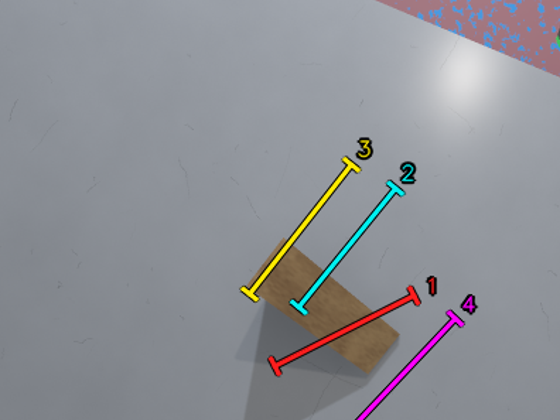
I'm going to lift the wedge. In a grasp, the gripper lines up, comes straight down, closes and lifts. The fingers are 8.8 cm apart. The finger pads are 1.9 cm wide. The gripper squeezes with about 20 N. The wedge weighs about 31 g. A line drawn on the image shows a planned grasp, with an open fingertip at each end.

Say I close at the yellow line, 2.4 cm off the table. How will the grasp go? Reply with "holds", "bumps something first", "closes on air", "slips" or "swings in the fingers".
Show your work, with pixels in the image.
Open fingertips: [249, 294] and [351, 164]
Way in: clear.
The fingers overlap it by 1.6 cm from their tips.
Width at the pads: 3.2 cm
Once gripped, the pads press on it about 10° from head-on.
Weight: about 31 g
Center of mass: [315, 300], 2.5 cm horizontally from the middle of where it's gripped
The pads can hold that.
Answer: holds
